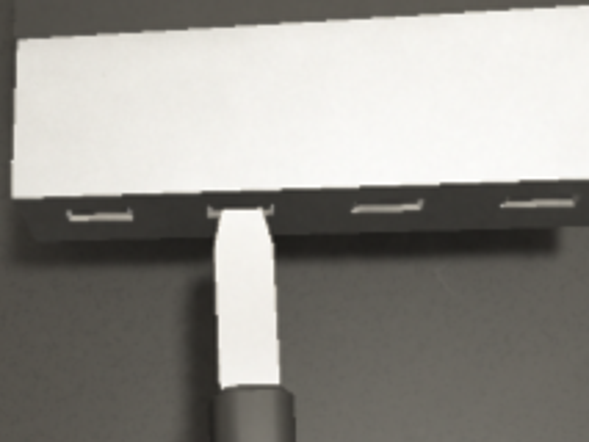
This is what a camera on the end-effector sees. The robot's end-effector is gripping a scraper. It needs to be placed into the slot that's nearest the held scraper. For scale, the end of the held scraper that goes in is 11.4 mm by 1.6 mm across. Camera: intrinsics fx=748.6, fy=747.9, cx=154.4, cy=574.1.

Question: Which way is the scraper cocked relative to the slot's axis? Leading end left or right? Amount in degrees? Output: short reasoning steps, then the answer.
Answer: Leading end at [241, 211]
30 mm back along its center line: [248, 352]
If it were straight, that would be at [237, 357]
The difference has a component of 10.1 px right
At about 5.07 px/mm, that's 10.1 / 5.07 = 2.0 mm
Its back end leans asin(2.0 / 30) = 4° that way, so its leading end points left
Answer: left, 4°
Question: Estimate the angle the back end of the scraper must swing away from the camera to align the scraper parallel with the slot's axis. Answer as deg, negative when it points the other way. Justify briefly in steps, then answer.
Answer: Leading end at [241, 211]
30 mm back along its center line: [248, 352]
If it were straight, that would be at [237, 357]
The difference has a component of 4.3 px closer to the camera
At about 1.68 px/mm, that's 4.3 / 1.68 = 2.6 mm
Its back end leans asin(2.6 / 30) = 5° that way, so its leading end points farther from the camera
Answer: 5
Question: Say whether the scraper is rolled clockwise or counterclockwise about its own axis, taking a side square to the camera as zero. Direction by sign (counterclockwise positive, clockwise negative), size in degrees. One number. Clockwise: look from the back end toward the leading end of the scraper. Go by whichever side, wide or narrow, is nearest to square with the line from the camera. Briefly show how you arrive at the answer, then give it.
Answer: Across its leading end, its midline runs from [222, 211] to [260, 210]
Square to the camera, that would run from [222, 213] to [260, 208]
So it's rolled about 7° clockwise
Answer: -7
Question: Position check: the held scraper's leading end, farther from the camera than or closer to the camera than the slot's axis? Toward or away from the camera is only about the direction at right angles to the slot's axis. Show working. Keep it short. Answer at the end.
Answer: Leading end at [241, 211], slot at [240, 210]
Gap along the axis ≈ 3.1 mm
Pushed straight in, it lands at [241, 196]
Its miss has a component of 14.5 px closer to the camera
Scale that way ≈ 2.6 px/mm
Offset = 14.5 / 2.6 = 5.6 mm
Answer: closer
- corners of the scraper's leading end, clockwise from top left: [222, 210], [260, 209], [260, 211], [222, 213]
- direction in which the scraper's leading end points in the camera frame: [-0.03, -0.99, 0.13]
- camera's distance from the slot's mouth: 17.5 cm
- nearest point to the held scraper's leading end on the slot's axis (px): [240, 225]
